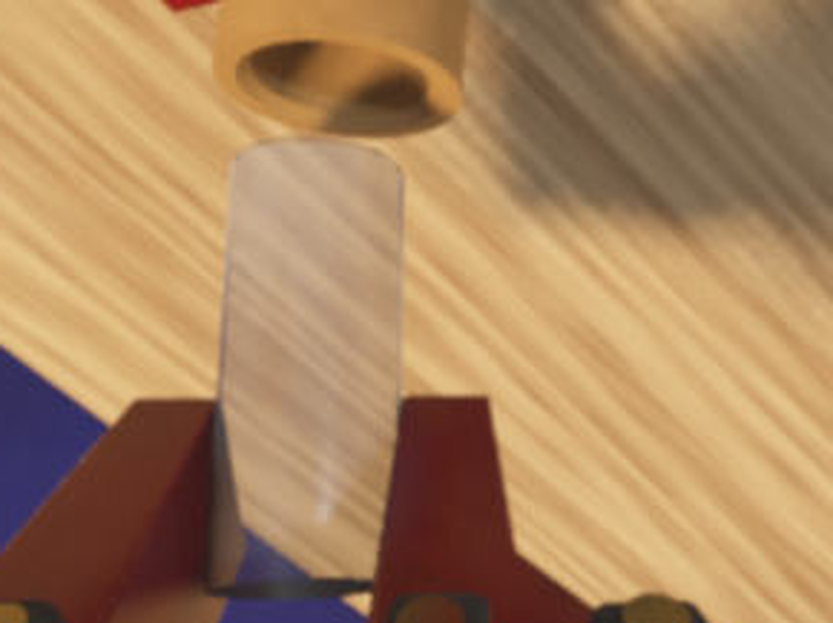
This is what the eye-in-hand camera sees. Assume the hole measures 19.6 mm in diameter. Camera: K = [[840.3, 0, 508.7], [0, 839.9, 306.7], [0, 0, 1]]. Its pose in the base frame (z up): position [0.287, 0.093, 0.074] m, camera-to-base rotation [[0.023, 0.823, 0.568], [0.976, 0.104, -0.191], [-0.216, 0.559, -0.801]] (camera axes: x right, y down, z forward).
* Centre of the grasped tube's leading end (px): [319, 166]
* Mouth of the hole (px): [340, 91]
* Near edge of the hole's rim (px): [345, 50]
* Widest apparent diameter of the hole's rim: 180 px
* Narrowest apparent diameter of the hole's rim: 75 px
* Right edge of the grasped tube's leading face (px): [395, 172]
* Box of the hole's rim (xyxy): [249, 47, 428, 126]
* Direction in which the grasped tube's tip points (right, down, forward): [-0.01, -0.98, 0.21]
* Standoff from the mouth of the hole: 8.7 mm
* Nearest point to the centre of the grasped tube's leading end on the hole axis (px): [333, 165]
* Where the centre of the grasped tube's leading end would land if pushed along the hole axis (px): [326, 93]

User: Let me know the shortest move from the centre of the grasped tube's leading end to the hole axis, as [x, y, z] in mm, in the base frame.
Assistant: [-0.4, 1.8, 0.1]

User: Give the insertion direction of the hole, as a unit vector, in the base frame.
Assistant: [-0.70, -0.09, -0.71]

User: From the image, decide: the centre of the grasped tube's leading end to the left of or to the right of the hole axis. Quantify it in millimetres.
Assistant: Left, 1.5 mm

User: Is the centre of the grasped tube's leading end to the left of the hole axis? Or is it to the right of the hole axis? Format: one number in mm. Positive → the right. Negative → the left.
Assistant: -1.5

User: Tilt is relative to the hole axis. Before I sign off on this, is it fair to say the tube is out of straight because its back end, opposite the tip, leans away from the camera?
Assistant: No

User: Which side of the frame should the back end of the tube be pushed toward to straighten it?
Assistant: Left

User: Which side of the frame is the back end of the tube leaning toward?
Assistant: Right

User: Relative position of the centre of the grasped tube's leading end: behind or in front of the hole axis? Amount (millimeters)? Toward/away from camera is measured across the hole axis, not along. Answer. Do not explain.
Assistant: Behind, 1.1 mm

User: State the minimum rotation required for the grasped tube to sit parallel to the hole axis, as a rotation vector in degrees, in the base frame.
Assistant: [2, 0, -2]
